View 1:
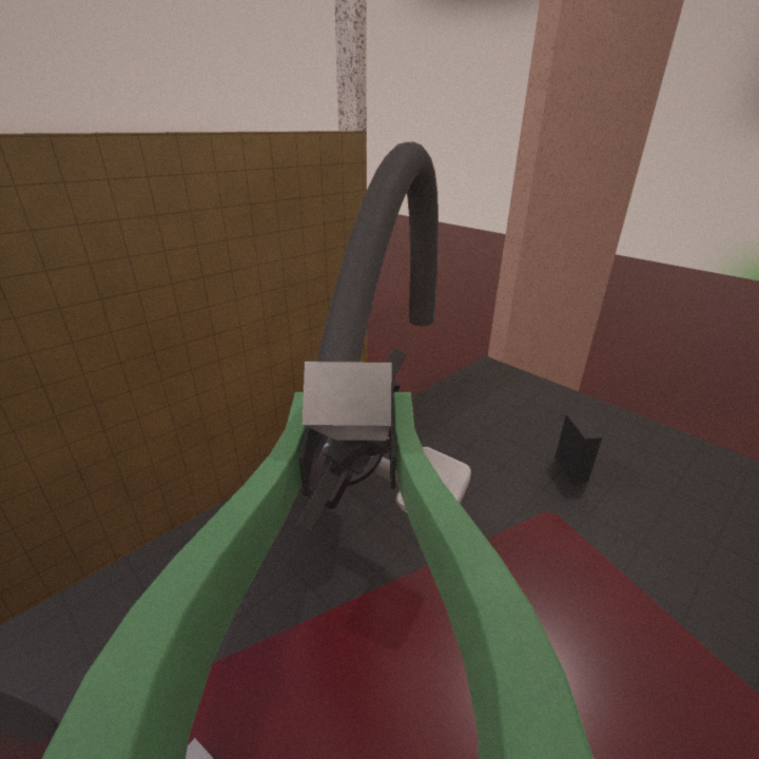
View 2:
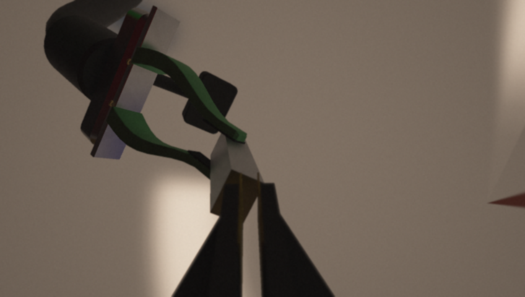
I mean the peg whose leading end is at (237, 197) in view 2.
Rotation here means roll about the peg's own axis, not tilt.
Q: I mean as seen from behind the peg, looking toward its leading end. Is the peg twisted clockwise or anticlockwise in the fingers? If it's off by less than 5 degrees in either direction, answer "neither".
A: neither

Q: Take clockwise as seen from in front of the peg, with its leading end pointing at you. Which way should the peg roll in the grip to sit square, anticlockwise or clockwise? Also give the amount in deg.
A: Clockwise, 1 degree

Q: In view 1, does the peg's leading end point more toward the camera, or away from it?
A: Away
